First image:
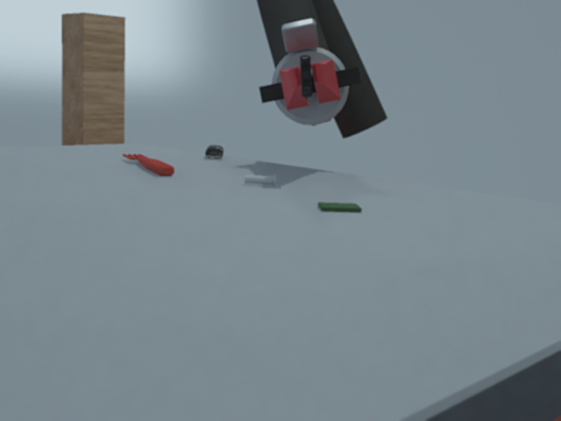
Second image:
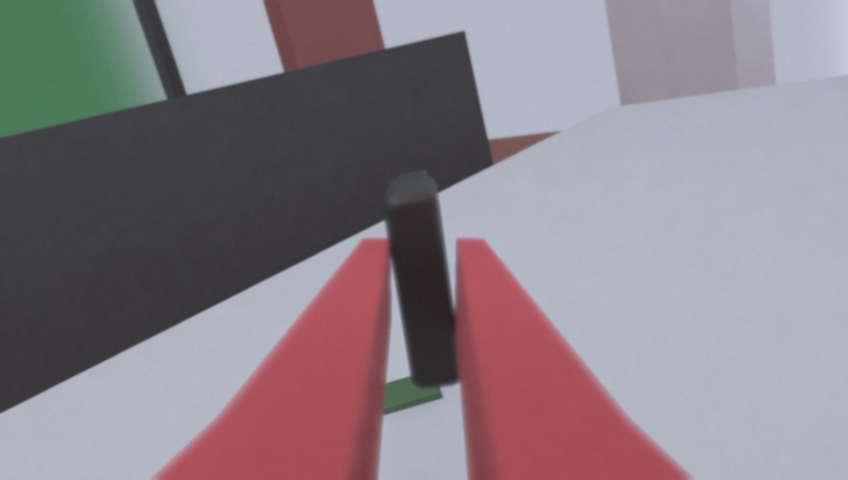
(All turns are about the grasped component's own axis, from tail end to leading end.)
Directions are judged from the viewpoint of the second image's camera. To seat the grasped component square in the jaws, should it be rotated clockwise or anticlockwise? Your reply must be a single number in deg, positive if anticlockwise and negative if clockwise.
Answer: -8
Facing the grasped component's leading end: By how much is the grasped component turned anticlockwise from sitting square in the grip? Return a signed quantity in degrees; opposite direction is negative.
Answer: -8
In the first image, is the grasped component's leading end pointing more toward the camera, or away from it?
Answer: toward
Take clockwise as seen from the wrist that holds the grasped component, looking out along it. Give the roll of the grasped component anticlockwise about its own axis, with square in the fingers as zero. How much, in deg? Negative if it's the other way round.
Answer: +8
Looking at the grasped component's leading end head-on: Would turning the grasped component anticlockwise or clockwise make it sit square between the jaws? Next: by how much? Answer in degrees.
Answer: anticlockwise, 8 deg
